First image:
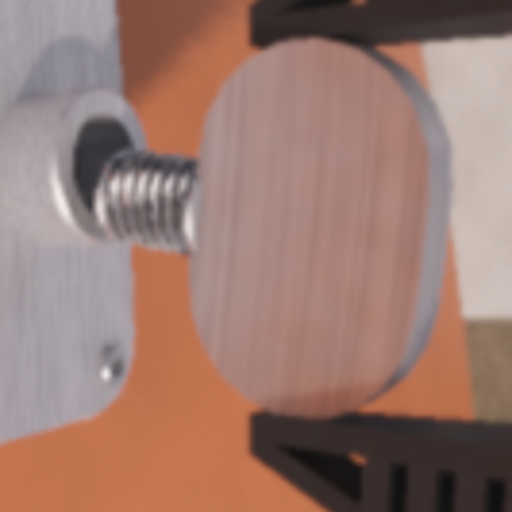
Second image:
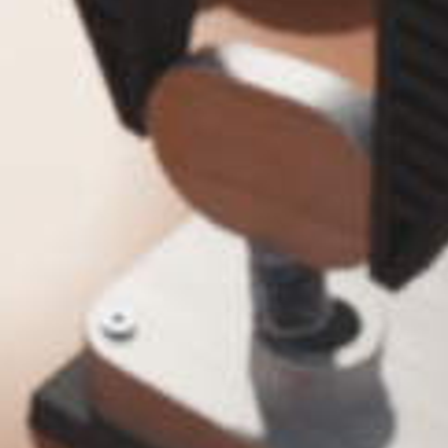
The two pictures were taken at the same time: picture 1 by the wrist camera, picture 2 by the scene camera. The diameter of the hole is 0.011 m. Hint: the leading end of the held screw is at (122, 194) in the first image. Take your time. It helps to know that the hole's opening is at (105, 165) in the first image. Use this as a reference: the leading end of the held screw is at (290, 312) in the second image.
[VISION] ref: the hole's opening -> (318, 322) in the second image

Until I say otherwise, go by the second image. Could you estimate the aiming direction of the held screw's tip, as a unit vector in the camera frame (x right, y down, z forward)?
[0.11, 0.80, 0.59]

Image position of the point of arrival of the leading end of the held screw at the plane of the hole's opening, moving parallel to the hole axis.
(290, 317)

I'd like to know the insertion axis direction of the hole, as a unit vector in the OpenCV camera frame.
[-0.02, 0.75, 0.66]

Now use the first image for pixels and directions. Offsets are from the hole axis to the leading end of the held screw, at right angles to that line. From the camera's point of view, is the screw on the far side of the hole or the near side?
The far side

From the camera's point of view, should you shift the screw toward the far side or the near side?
The near side

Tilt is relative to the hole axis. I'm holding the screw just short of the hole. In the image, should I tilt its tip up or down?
Down

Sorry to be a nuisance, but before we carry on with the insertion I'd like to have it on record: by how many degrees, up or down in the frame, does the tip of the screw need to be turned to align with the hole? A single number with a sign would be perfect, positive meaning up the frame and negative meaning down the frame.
-9°

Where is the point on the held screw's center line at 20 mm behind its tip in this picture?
(289, 224)

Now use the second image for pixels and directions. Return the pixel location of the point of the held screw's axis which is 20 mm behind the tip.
(280, 179)

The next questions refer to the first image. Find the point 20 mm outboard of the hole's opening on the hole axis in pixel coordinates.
(271, 158)

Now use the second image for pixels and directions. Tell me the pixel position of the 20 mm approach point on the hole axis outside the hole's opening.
(331, 198)

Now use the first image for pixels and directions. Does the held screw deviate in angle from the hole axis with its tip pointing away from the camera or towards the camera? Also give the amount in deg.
1 degree towards

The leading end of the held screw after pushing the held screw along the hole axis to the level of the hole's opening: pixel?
(116, 194)

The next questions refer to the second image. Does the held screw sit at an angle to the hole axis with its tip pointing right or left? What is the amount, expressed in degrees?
8 degrees right

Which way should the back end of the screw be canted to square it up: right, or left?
It should be canted right.
